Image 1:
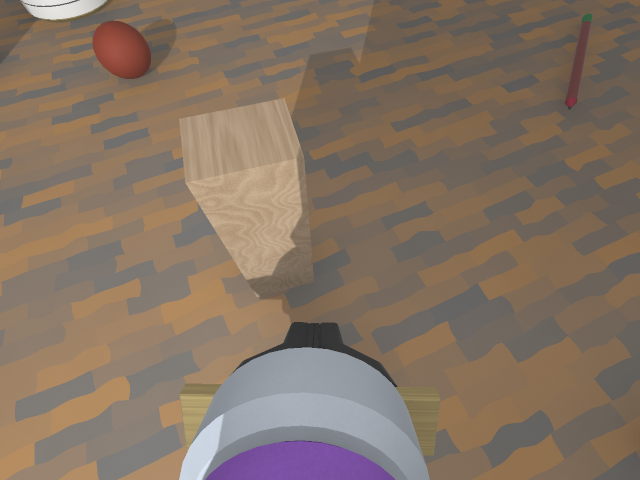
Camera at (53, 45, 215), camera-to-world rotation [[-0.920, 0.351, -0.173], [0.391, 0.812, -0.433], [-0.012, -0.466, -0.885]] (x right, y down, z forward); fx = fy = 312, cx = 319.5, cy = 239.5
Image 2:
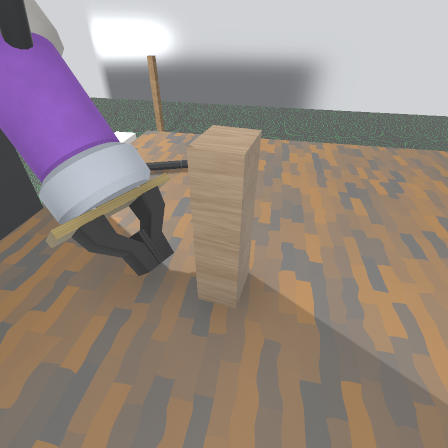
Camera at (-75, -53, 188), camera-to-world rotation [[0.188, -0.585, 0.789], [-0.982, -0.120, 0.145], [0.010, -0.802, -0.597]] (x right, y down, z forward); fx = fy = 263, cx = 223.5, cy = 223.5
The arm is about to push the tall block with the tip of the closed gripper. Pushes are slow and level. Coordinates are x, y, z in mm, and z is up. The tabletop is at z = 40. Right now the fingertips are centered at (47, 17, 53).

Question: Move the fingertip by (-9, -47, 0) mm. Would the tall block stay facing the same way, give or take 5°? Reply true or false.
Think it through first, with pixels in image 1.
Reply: The push goes from (314, 340) to (298, 256).
In image 1, it goes mostly up.
The center of mass is at (266, 224). Projected to the push's height, it's at (278, 260).
The push's line passes right of the center of mass.
Pushing up, right of the center of mass, turns it counterclockwise.
Answer: false

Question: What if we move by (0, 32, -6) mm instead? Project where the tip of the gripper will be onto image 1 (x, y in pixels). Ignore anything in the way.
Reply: (341, 407)

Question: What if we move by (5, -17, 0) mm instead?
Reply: (292, 313)
